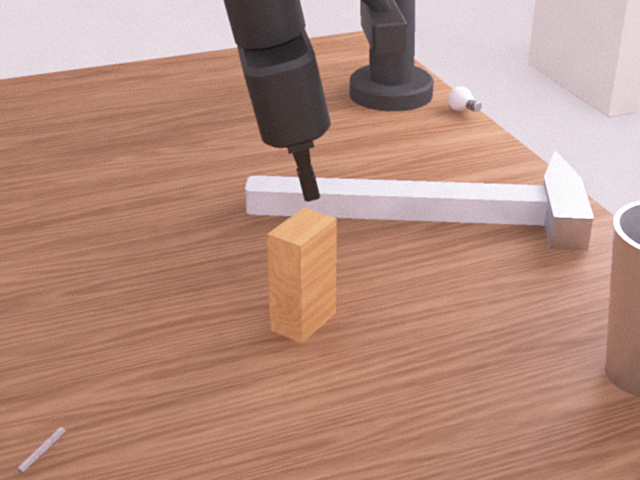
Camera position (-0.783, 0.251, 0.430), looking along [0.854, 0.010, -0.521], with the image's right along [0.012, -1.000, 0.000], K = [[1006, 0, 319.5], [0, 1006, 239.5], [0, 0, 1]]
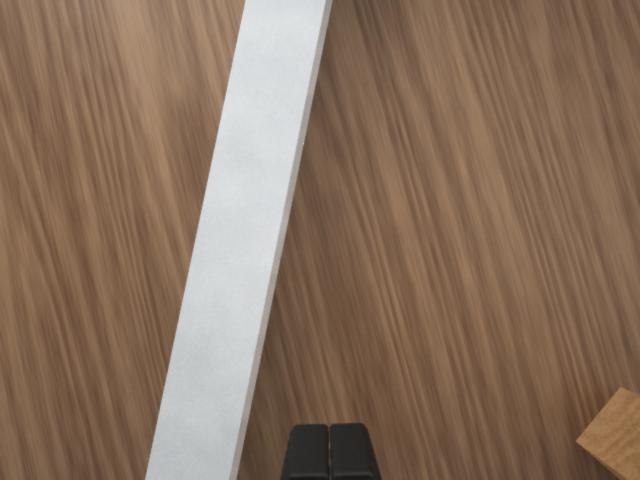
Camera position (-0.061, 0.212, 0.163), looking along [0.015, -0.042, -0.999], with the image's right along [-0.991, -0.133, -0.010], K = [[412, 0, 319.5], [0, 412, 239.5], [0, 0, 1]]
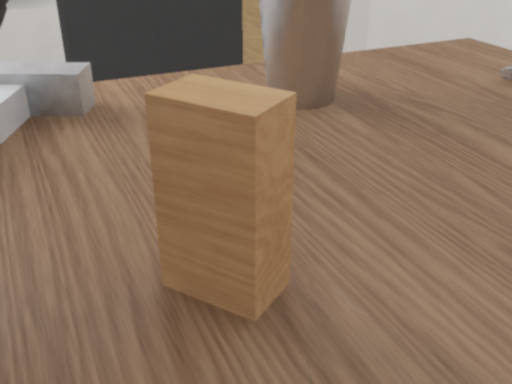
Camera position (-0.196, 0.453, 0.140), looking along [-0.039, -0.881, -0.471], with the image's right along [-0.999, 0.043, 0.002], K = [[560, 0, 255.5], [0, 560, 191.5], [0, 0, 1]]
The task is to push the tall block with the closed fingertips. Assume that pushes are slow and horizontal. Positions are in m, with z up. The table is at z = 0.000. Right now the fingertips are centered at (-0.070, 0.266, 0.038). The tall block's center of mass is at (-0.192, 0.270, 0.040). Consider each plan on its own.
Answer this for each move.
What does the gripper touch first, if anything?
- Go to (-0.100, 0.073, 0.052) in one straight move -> Nothing
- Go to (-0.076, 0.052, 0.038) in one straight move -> Nothing
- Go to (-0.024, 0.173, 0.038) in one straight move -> Nothing
